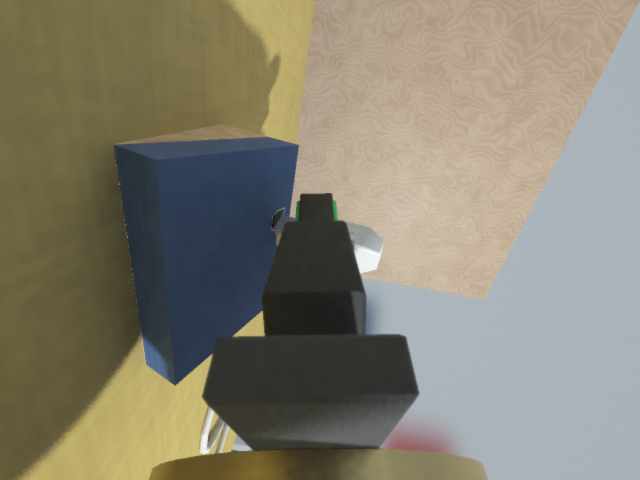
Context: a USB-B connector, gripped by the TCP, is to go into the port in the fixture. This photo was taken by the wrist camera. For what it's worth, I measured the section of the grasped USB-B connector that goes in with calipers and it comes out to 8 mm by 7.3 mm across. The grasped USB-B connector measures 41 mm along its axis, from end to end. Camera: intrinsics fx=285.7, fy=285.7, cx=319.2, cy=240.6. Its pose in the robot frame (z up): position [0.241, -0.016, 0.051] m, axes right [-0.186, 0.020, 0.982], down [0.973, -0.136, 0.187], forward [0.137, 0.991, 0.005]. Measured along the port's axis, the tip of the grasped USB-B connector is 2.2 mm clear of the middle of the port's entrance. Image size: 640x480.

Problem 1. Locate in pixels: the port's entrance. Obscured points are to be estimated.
(277, 220)
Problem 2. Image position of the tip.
(278, 227)
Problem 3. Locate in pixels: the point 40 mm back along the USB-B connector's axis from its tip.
(376, 254)
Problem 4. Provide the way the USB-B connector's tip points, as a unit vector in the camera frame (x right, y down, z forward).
[-0.94, -0.25, 0.24]
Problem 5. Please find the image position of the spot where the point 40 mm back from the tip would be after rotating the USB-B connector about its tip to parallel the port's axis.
(372, 264)
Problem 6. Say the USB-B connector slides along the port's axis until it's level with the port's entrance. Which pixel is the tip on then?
(274, 226)
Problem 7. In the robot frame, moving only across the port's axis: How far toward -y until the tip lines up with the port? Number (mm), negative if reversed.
-1.2
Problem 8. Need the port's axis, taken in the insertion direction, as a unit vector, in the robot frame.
[-0.12, 0.37, -0.92]
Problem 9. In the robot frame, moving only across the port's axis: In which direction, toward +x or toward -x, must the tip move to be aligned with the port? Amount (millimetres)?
-x, 2.4 mm
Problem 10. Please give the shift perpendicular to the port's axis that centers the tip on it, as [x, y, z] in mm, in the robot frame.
[-2.4, 1.2, 0.8]
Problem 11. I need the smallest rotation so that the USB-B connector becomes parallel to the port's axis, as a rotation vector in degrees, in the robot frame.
[7, 5, 1]
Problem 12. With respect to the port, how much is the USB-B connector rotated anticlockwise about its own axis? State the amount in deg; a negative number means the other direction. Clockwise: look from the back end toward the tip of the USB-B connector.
21
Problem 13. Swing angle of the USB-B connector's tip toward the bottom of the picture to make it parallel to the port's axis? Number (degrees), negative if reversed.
-6
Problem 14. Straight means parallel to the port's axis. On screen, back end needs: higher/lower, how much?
Lower, 6°
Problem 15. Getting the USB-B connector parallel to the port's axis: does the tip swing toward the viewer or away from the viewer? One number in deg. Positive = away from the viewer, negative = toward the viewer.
6
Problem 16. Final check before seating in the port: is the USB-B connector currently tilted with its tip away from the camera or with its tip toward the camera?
It is tilted with its tip 6° toward the camera.
